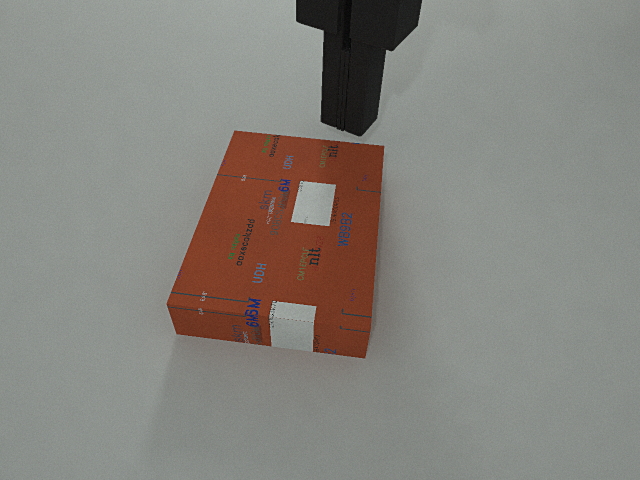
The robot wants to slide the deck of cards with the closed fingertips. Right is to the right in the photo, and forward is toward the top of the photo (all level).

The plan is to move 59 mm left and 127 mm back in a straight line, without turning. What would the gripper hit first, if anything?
The deck of cards
